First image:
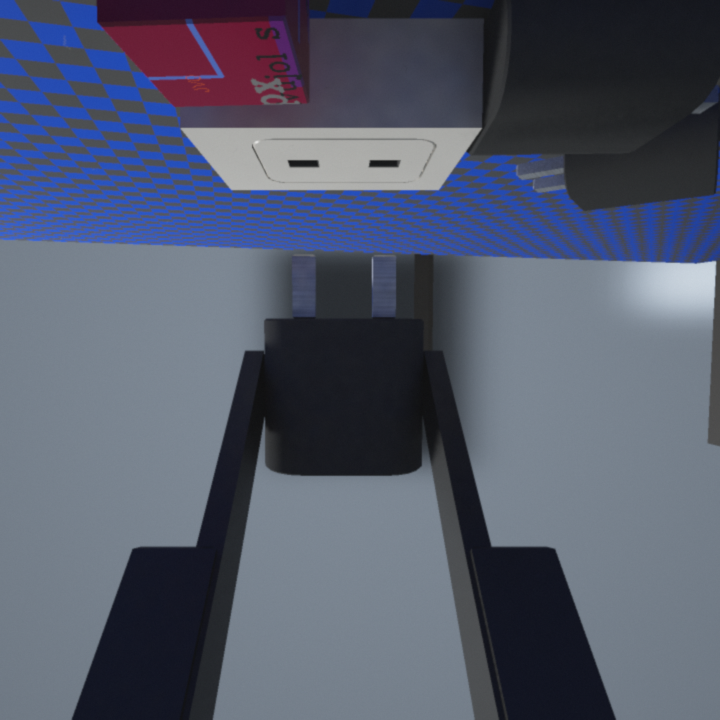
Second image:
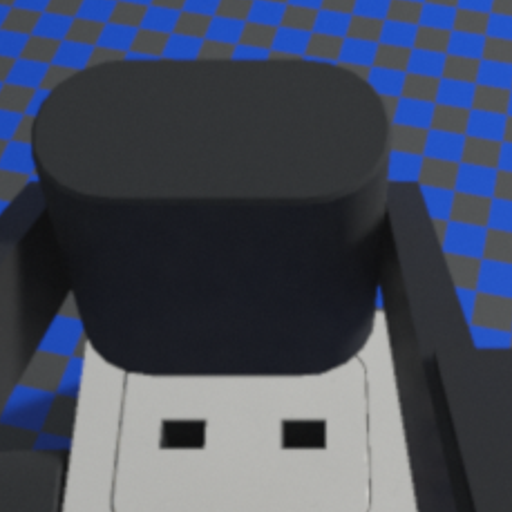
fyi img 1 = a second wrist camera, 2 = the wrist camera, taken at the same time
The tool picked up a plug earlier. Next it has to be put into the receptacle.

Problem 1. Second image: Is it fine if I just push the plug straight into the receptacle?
Yes. It's lined up and straight, so guide it straight in.
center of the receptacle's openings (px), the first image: [344, 163]
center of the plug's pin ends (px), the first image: [344, 255]
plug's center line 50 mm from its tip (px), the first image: [343, 434]
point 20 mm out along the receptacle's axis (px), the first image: [344, 238]
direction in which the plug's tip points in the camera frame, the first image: [0.00, -1.00, -0.07]
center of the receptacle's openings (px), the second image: [243, 434]
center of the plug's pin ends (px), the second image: [235, 366]
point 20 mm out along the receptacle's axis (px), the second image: [237, 380]
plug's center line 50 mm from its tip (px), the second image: [216, 169]
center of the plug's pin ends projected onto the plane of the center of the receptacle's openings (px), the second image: [243, 435]
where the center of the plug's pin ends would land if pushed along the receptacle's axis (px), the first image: [344, 163]
